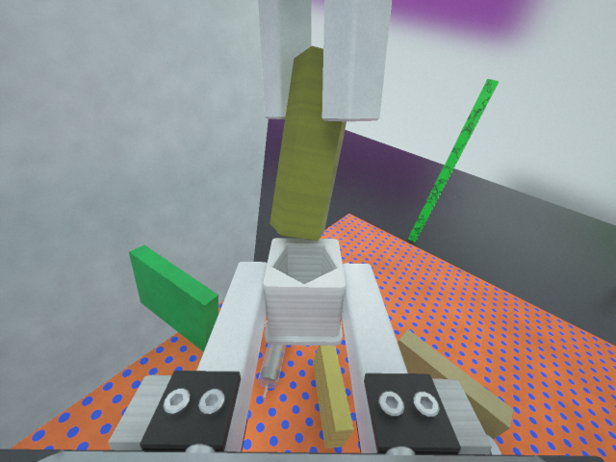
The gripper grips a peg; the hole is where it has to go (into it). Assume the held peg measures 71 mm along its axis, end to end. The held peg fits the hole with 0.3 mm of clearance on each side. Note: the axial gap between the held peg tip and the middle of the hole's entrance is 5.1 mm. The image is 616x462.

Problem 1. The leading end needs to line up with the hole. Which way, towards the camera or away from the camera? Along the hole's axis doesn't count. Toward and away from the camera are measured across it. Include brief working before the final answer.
Leading end at [297, 231], hole at [304, 259]
Gap along the axis ≈ 5.1 mm
Pushed straight in, it lands at [297, 240]
Its miss has a component of 19.0 px away from the camera
Scale that way ≈ 1.31 px/mm
Offset = 19.0 / 1.31 = 14.5 mm
Answer: Towards
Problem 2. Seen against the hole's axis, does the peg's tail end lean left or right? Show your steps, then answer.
Leading end at [297, 231]
50 mm back along its center line: [318, 117]
If it were straight, that would be at [297, 115]
The difference has a component of 21.1 px right
At about 2.56 px/mm, that's 21.1 / 2.56 = 8.2 mm
Its tail end leans asin(8.2 / 50) = 9° that way, so its leading end points left
Answer: Right
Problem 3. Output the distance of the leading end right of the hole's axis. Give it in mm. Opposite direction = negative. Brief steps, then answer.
Leading end at [297, 231], hole at [304, 259]
Gap along the axis ≈ 5.1 mm
Pushed straight in, it lands at [297, 240]
Its miss has a component of 7.2 px left
Scale that way ≈ 2.22 px/mm
Offset = 7.2 / 2.22 = 3.2 mm
Answer: -3.2
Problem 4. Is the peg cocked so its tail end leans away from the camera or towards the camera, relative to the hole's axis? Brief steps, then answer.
If it were straight, the peg would be seen about 58° from end-on
It's seen about 74° from end-on
Its tail end leans 74 - 58 = 16° away from the camera, so its leading end points towards the camera
Answer: Away
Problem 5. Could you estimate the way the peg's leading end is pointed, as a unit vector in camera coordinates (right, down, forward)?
[-0.18, 0.95, 0.26]
